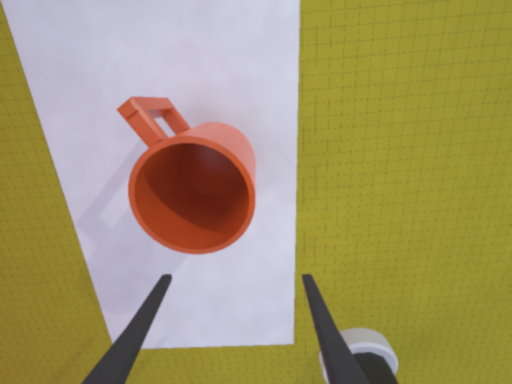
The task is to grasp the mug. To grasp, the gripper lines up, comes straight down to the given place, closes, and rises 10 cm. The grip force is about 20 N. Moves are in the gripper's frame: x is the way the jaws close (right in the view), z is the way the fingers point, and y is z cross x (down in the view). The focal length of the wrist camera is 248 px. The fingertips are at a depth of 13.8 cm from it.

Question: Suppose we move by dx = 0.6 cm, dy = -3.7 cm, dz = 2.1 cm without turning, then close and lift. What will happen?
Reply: It's held firmly, and lifts cleanly.

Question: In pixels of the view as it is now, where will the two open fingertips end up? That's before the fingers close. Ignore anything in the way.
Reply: (186, 200) and (309, 200)
